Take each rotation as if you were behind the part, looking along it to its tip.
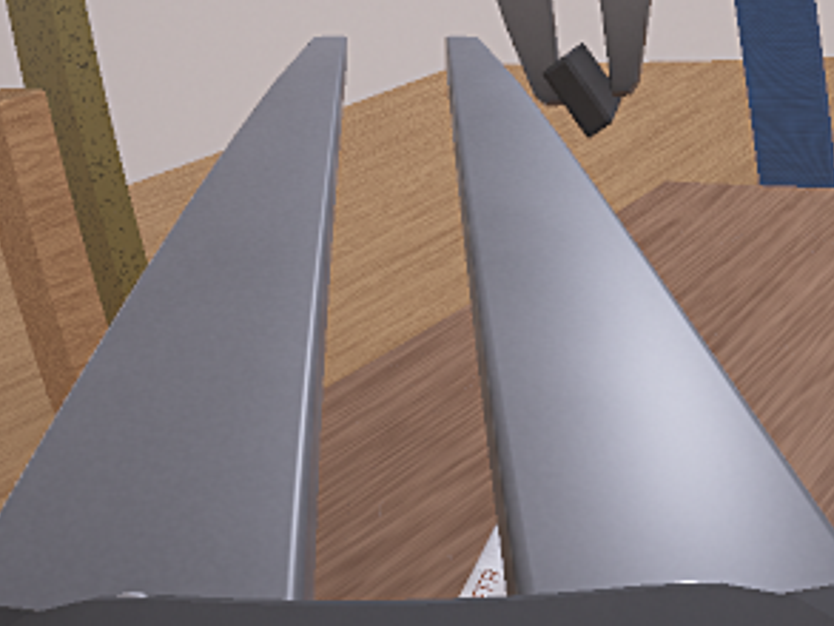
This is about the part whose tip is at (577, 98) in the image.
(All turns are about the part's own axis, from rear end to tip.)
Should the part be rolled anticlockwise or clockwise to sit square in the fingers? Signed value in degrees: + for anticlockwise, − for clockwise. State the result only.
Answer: 27
